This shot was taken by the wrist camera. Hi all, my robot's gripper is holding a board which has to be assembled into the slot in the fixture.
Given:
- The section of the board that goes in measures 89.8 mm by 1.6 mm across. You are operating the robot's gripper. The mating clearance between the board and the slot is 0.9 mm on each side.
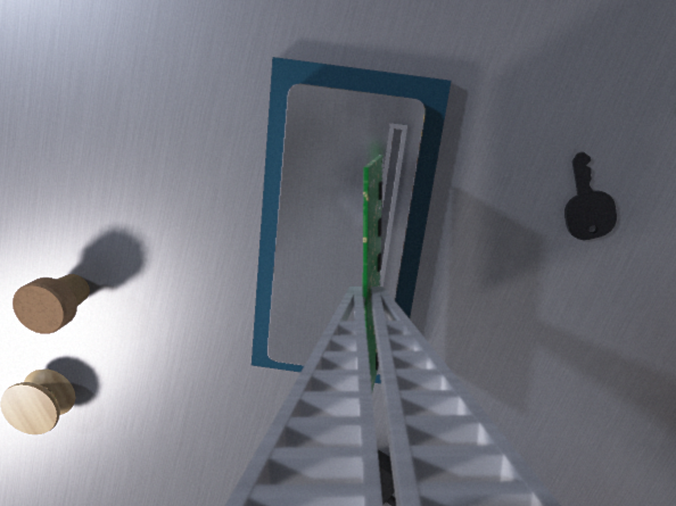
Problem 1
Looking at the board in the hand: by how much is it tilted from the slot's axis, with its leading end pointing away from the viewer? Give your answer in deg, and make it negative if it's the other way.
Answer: 1
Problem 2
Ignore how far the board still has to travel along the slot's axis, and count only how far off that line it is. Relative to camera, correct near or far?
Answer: Near
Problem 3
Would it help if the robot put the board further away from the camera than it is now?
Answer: No
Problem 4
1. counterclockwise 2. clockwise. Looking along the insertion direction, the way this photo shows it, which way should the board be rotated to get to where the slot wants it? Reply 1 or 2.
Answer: 2
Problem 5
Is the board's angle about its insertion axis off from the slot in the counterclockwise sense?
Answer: Yes.
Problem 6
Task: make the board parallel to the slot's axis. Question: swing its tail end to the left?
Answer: no
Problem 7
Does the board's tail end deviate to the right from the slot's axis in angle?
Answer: no
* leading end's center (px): [379, 265]
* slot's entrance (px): [382, 236]
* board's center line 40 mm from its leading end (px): [366, 300]
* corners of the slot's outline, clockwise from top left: [393, 129], [402, 131], [372, 330], [365, 329]
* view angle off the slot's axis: 15 degrees
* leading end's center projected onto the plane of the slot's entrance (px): [379, 255]
